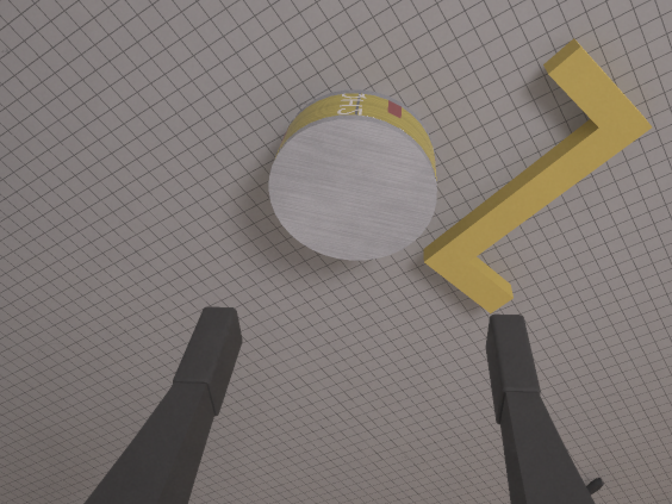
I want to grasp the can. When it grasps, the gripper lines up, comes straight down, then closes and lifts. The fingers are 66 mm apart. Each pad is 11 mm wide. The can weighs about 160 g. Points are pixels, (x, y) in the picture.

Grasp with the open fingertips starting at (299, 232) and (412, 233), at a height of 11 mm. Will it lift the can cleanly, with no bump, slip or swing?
No
